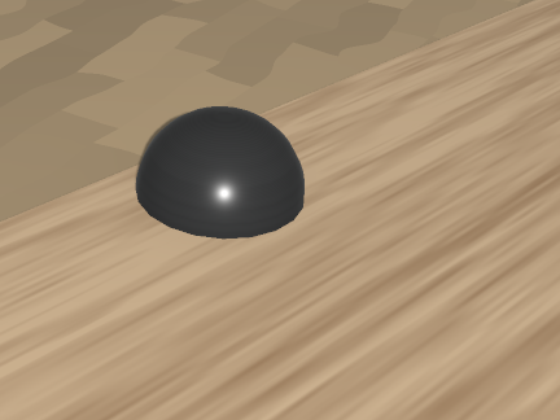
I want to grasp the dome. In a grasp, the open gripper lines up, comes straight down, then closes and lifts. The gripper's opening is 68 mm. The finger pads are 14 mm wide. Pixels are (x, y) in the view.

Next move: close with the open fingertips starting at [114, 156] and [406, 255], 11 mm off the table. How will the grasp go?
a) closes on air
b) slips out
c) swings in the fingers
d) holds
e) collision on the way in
b
